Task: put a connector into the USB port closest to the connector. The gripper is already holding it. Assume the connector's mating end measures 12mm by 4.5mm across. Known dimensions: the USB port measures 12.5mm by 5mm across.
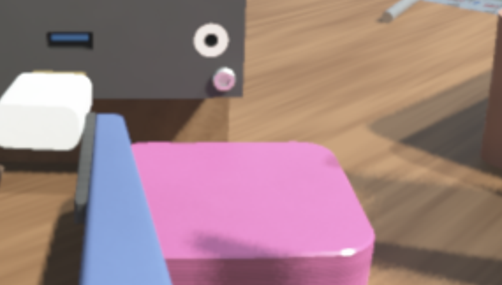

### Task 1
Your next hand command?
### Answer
Tilt the connector's tail end 3° right and 6° to the far side, pivoting on its tip. Shift the connector 1.1 mm to the near side. Then push it straight in.
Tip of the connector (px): [59, 81]
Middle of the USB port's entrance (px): [69, 41]
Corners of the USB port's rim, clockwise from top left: [45, 32], [93, 31], [93, 50], [46, 50]
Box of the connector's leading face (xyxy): [33, 70, 85, 91]
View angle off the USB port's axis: 16°
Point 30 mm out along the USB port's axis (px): [59, 77]
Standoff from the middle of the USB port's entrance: 29.8 mm
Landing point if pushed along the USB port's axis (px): [69, 45]
